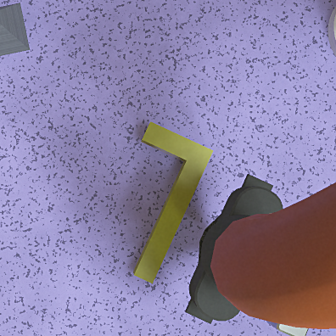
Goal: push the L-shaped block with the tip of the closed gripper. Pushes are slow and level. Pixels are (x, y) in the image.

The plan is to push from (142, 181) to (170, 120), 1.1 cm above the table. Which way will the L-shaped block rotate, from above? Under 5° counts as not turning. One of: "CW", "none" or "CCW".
CW
